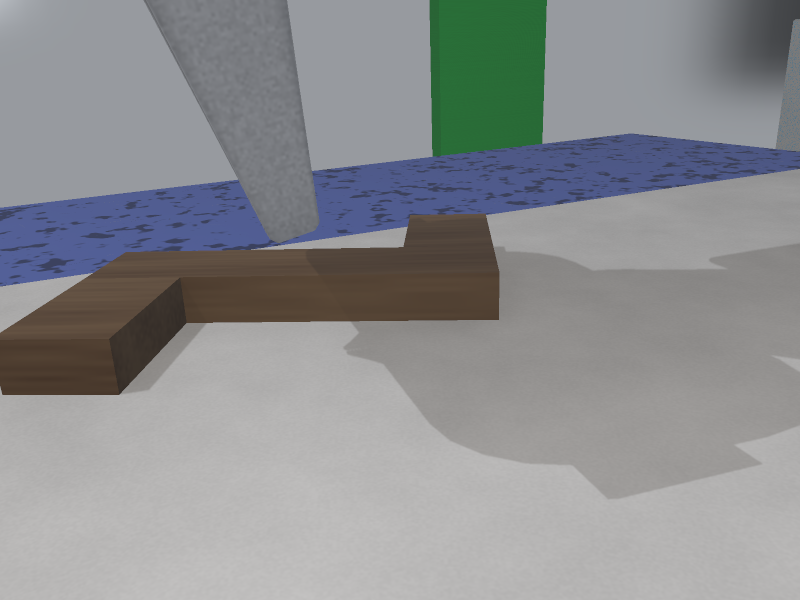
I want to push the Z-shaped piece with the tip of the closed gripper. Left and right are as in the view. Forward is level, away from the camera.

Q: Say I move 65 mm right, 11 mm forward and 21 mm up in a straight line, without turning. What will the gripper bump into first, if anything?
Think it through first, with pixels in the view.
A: Path of the gripper's tip: [295, 234] to [563, 131]
Height above the table: 32 mm to 52 mm
Nothing is in the way.
Answer: Nothing
